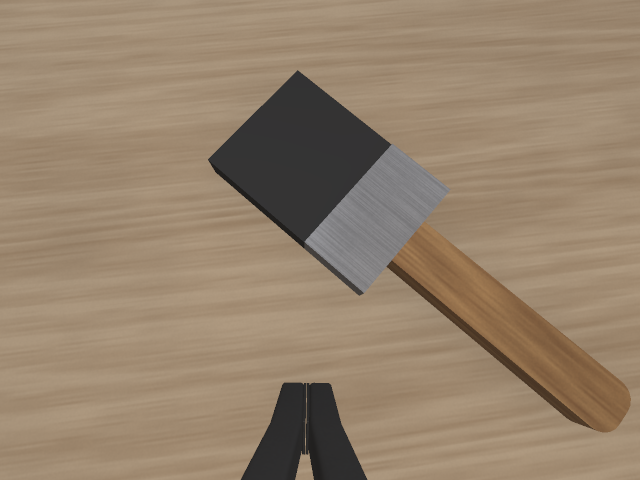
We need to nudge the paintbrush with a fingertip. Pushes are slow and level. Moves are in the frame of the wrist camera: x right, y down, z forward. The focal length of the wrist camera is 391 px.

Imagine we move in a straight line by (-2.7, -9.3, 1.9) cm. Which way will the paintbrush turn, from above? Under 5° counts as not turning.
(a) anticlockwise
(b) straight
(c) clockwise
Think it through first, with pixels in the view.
The push goes from (306, 397) to (237, 129).
In the view, it goes mostly up.
The center of mass is at (389, 231).
The push's line passes left of the center of mass.
Pushing up, left of the center of mass, turns it clockwise.
Answer: c
